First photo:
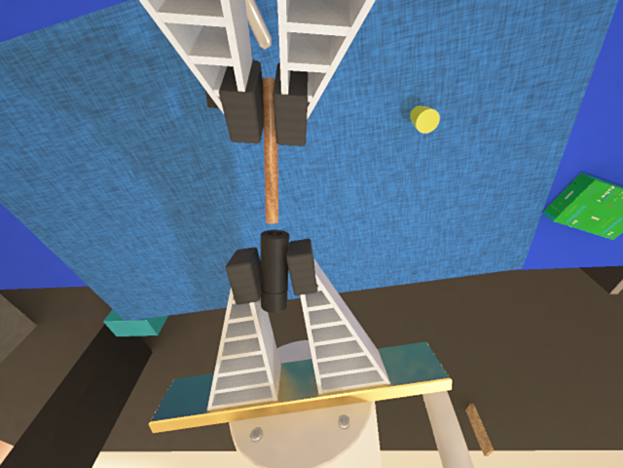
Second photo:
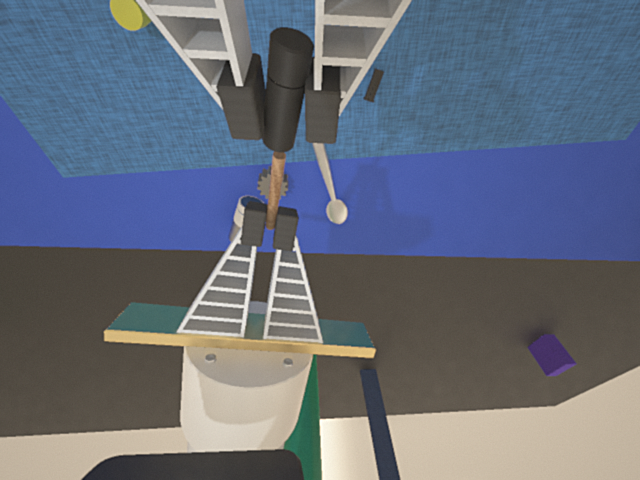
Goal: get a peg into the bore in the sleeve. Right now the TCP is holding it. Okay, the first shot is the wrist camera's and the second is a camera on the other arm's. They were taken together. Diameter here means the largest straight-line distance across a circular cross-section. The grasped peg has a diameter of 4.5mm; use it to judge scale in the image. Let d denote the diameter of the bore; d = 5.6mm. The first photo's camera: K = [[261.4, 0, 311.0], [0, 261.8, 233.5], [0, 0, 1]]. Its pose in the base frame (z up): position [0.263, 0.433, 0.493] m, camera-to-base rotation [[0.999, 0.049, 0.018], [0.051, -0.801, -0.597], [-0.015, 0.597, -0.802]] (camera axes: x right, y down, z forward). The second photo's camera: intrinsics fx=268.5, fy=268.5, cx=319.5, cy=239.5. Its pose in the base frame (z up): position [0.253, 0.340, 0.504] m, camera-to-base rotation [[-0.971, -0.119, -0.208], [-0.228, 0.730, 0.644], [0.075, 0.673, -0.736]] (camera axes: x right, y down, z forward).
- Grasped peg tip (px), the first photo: (272, 221)
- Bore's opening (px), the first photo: (275, 233)
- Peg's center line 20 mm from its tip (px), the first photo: (271, 162)
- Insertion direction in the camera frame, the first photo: [-0.05, 0.95, 0.30]
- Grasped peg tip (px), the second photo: (279, 154)
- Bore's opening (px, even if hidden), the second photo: (278, 141)
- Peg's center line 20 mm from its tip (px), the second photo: (274, 193)
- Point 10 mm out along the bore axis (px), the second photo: (275, 163)
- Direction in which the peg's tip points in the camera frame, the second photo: [0.23, -0.50, -0.83]
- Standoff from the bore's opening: 4.6 mm
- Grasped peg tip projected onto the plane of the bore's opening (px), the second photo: (281, 144)
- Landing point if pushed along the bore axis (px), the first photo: (271, 234)
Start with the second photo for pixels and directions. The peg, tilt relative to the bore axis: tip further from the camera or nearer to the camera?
Further
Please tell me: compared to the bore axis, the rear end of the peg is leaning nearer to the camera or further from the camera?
Nearer
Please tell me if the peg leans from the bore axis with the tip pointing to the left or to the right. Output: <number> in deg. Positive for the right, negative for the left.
-1
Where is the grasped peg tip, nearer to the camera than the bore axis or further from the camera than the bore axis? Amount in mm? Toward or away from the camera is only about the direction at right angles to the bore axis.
1.0 mm nearer
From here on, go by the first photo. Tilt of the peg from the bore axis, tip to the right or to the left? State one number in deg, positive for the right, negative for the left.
+1
